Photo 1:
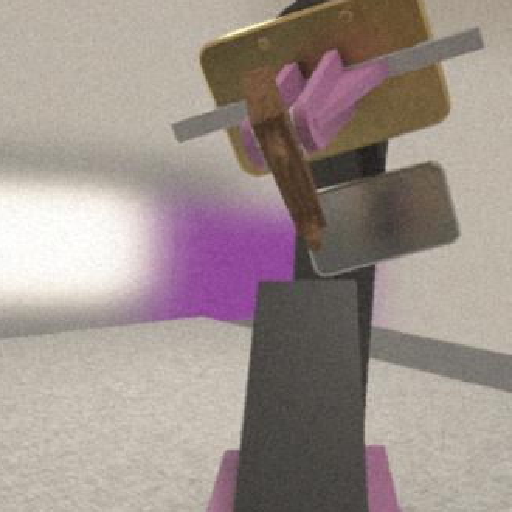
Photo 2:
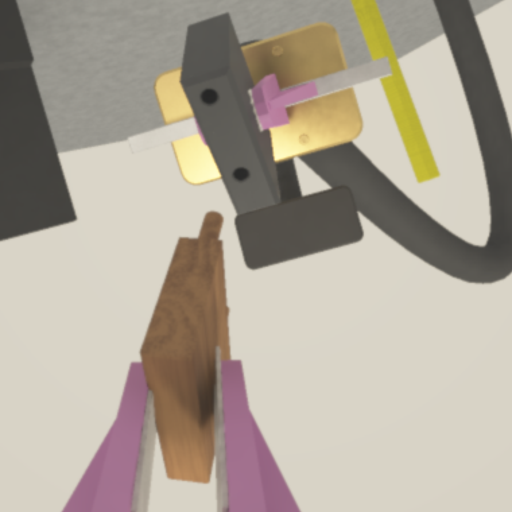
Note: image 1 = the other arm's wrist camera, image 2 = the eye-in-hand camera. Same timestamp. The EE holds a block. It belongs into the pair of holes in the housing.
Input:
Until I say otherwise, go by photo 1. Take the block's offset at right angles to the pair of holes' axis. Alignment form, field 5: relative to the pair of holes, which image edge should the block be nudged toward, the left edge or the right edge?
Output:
Right edge
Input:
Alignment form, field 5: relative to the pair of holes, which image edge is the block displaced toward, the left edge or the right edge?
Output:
Left edge
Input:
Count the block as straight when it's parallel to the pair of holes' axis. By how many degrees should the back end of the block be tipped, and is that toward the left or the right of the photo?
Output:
11°, toward the right.
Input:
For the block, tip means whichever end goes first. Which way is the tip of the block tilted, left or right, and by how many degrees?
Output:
Right, 11 degrees
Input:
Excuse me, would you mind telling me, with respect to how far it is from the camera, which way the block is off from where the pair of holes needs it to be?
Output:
Too near the camera
